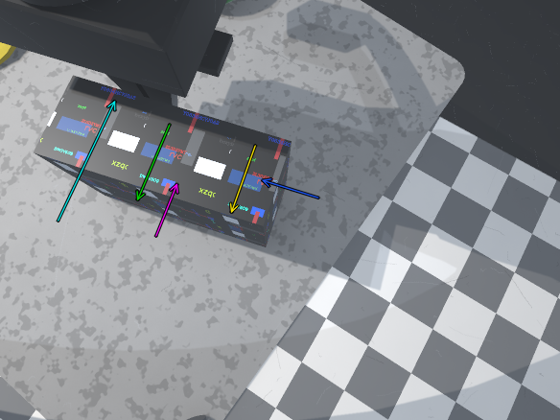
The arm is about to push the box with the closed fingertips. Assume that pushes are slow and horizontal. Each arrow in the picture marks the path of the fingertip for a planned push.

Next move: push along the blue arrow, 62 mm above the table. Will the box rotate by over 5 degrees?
No
